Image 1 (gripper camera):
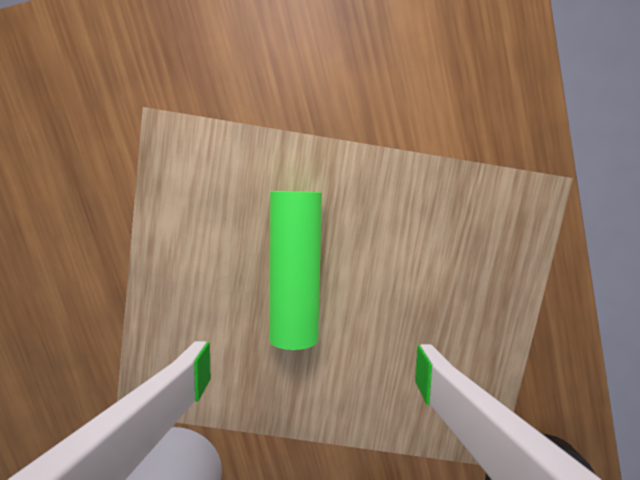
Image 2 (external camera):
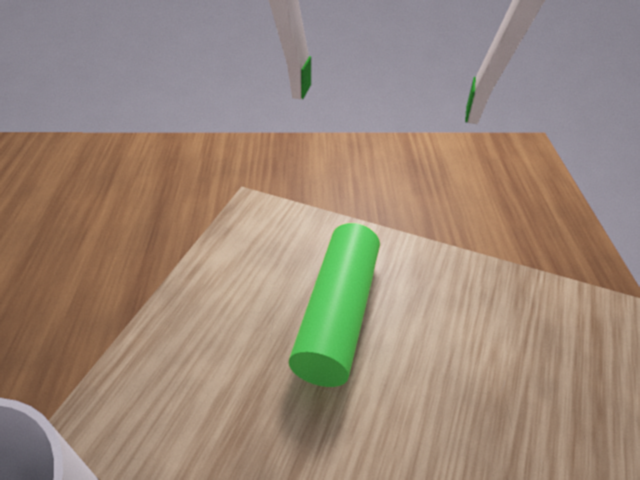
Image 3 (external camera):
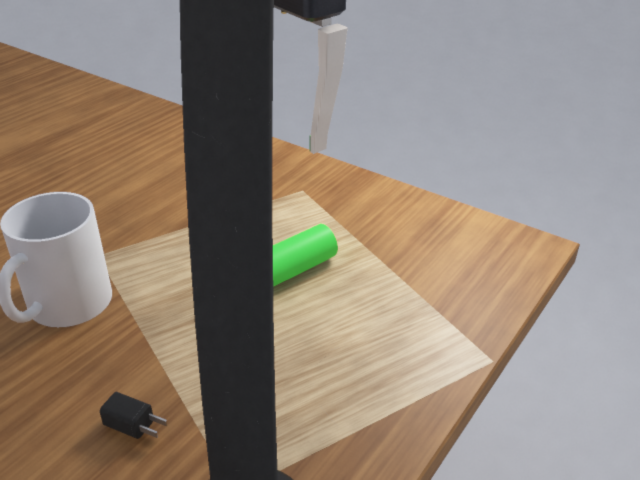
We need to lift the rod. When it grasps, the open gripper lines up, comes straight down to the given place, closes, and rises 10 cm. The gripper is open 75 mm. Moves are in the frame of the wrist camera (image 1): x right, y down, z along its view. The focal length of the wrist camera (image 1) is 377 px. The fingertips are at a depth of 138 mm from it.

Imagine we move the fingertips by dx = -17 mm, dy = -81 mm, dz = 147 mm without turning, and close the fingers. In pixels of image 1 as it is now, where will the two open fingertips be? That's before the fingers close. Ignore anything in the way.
[244, 190] and [344, 192]

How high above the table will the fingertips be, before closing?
16 mm

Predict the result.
It's held firmly, and lifts cleanly.
